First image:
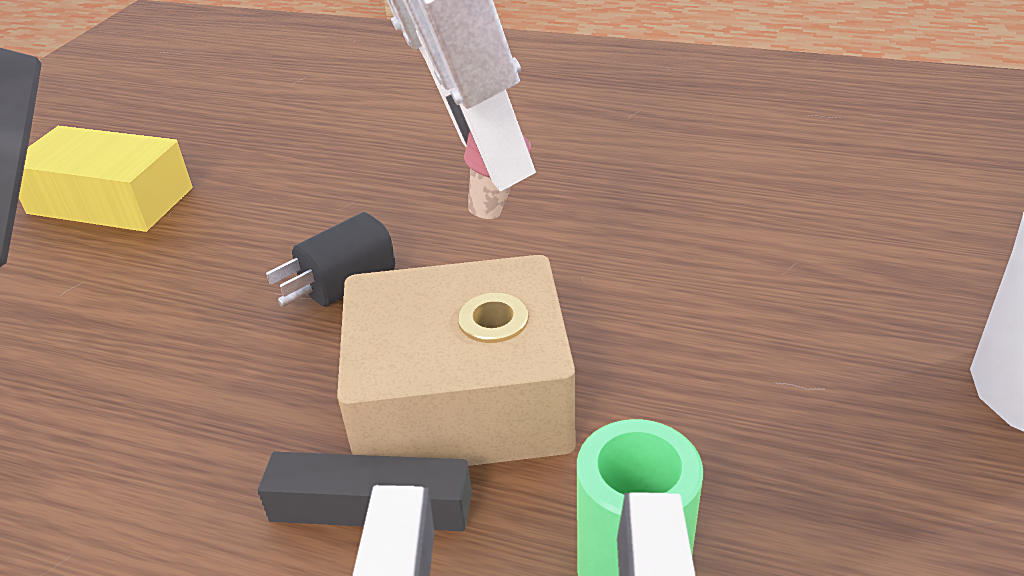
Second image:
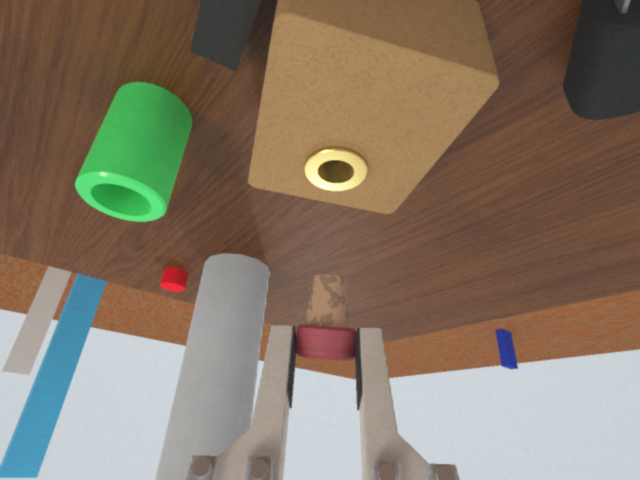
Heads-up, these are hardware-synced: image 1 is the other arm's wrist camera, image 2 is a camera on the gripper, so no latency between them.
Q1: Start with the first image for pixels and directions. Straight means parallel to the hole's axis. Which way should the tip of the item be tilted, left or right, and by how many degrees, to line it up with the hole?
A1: Right, 16 degrees
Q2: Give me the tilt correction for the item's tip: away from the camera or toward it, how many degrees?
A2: Away from the camera, 4°
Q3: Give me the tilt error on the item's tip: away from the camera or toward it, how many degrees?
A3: Toward the camera, 4°
